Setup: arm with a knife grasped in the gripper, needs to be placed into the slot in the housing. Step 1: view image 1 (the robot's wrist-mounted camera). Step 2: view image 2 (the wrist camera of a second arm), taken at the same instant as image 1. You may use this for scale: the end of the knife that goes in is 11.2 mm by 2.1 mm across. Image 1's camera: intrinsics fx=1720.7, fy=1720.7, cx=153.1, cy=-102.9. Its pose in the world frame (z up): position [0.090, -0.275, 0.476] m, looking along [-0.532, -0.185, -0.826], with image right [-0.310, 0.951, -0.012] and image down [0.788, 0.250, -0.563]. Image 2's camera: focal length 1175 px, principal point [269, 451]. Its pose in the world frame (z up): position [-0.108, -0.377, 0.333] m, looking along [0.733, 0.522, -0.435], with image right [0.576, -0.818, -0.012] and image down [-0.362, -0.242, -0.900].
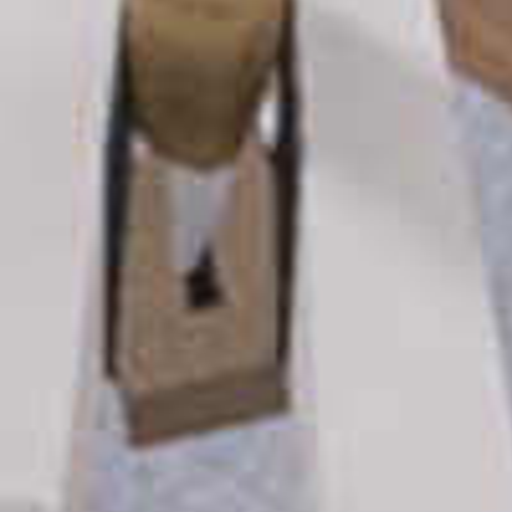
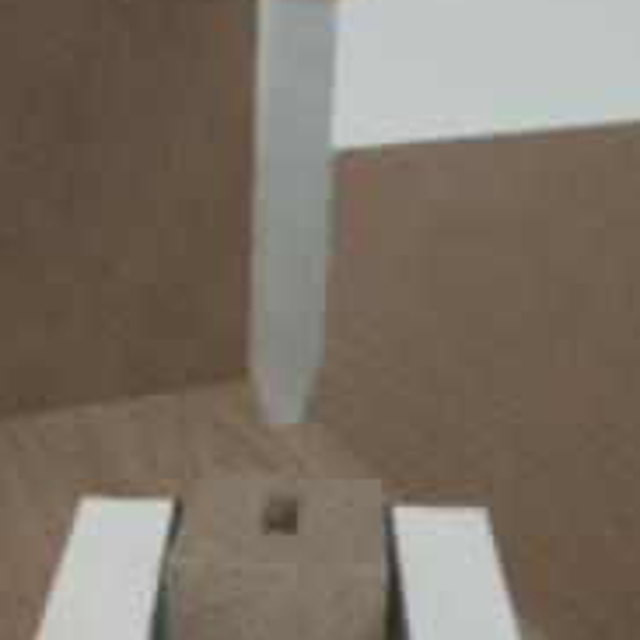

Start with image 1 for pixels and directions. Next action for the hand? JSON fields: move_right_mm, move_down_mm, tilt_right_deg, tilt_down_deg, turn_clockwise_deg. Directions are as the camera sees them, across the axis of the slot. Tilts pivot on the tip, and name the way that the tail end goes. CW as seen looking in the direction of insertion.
{"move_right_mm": -0.4, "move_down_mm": -1.5, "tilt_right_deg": 0, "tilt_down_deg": 0, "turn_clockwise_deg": -40}

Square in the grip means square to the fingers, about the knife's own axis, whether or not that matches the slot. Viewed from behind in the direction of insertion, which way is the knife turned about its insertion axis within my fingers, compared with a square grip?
Clockwise

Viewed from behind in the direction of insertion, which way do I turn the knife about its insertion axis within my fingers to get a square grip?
Anticlockwise
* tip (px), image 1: [200, 246]
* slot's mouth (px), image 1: [196, 259]
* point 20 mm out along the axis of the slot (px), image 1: [197, 217]
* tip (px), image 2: [284, 424]
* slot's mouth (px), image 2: [281, 513]
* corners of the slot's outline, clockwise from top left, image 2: [267, 494], [301, 496], [296, 534], [259, 532]
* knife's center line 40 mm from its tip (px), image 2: [296, 102]
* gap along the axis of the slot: 11.8 mm
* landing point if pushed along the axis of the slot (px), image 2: [281, 509]
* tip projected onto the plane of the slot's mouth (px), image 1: [199, 270]

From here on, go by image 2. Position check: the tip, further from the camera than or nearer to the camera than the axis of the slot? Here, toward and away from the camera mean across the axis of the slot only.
further

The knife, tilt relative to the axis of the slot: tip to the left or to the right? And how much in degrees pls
0 deg
